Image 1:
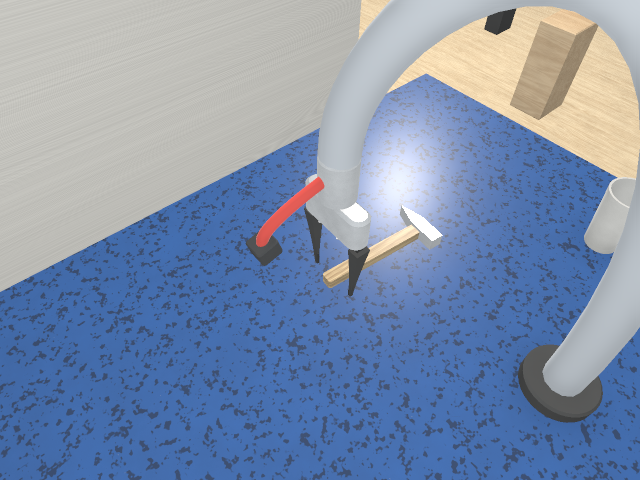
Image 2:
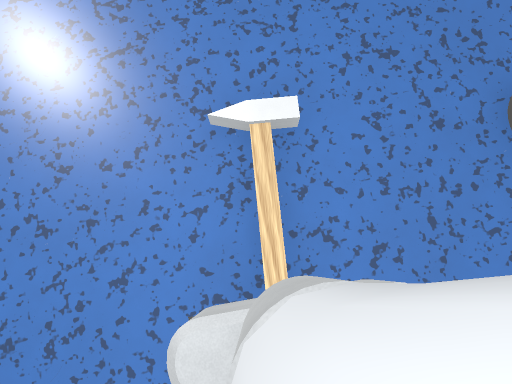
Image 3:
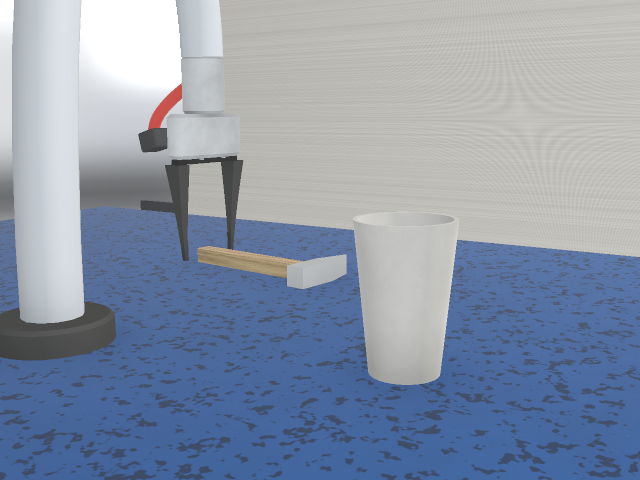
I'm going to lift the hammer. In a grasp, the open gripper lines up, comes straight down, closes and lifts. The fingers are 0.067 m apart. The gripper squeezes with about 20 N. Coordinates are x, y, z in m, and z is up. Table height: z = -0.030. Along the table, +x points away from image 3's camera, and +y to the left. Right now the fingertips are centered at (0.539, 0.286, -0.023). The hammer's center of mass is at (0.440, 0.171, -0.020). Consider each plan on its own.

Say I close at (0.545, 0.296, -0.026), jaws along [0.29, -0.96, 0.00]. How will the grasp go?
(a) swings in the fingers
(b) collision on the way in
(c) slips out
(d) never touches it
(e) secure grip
c

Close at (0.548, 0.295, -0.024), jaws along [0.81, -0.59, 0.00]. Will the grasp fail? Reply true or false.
true
